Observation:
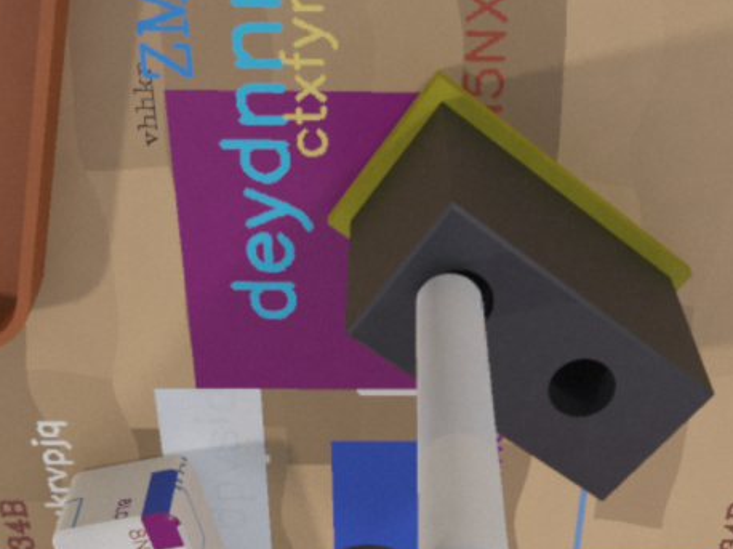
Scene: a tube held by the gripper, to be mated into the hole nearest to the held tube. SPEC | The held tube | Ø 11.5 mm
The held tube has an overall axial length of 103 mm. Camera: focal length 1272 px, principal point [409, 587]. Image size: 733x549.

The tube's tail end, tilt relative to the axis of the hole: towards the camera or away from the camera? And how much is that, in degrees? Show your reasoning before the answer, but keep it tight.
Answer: Tip at [448, 302]
50 mm back along its center line: [458, 462]
If it were straight, that would be at [462, 466]
The difference has a component of 4.4 px towards the camera
At about 5.75 px/mm, that's 4.4 / 5.75 = 0.8 mm
Its tail end leans asin(0.8 / 50) = 1° that way, so its tip points away from the camera
So: Towards, 1°

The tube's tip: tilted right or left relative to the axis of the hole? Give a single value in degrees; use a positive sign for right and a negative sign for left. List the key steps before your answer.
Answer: Tip at [448, 302]
50 mm back along its center line: [458, 462]
If it were straight, that would be at [462, 466]
The difference has a component of 3.9 px left
At about 6.97 px/mm, that's 3.9 / 6.97 = 0.6 mm
Its tail end leans asin(0.6 / 50) = 1° that way, so its tip points right
So: 1

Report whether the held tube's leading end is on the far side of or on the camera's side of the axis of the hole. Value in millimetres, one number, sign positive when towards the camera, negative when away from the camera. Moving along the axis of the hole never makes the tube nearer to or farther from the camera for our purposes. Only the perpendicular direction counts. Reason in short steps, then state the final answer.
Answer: Tip at [448, 302], hole at [458, 302]
Gap along the axis ≈ 2.1 mm
Pushed straight in, it lands at [448, 296]
Its miss has a component of 6.5 px towards the camera
Scale that way ≈ 5.18 px/mm
Offset = 6.5 / 5.18 = 1.3 mm
So: 1.3
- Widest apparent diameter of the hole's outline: 71 px
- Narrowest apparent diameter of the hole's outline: 64 px
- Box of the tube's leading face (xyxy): [419, 274, 478, 329]
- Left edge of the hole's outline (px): [423, 305]
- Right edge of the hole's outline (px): [494, 298]
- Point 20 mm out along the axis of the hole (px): [463, 359]
